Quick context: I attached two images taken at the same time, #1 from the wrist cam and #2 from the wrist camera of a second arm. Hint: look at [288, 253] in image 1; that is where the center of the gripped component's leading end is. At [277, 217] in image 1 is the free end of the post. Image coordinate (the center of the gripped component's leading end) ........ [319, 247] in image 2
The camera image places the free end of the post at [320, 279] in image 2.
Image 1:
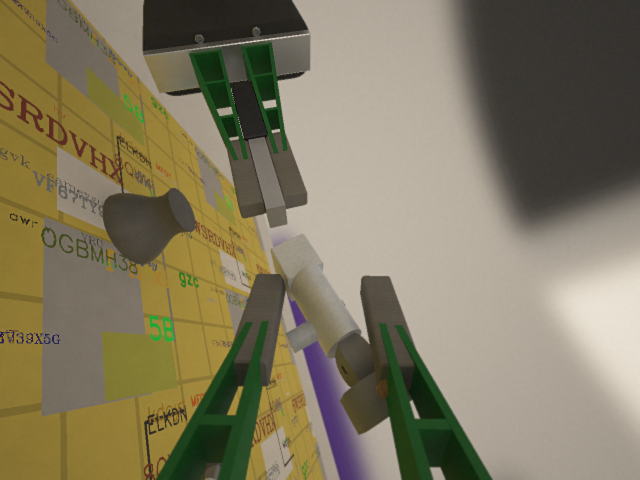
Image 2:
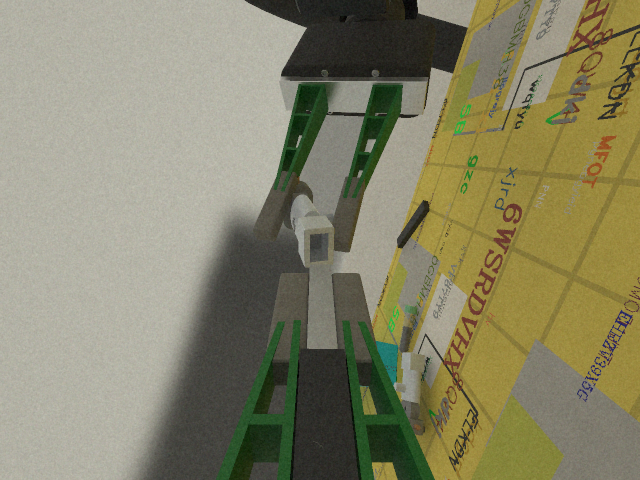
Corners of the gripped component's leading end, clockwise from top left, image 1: [269, 248], [303, 232], [305, 258], [275, 273]
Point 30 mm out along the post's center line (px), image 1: [294, 277]
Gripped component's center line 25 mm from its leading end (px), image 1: [321, 307]
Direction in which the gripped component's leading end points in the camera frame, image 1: [-0.50, -0.72, 0.48]
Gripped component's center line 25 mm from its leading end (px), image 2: [307, 226]
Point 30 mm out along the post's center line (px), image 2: [319, 245]
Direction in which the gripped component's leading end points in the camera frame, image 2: [0.24, 0.41, -0.88]
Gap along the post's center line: 21 mm
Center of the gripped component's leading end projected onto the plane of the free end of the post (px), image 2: [319, 272]
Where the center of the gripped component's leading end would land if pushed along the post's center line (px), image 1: [277, 212]
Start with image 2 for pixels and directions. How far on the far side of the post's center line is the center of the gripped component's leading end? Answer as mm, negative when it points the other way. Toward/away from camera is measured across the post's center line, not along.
-3
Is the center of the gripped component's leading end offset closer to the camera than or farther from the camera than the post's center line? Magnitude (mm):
3 mm closer
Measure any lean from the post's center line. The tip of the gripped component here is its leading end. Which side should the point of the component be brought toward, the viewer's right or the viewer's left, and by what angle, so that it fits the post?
The viewer's left, 13°
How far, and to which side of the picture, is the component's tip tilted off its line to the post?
13° to the right
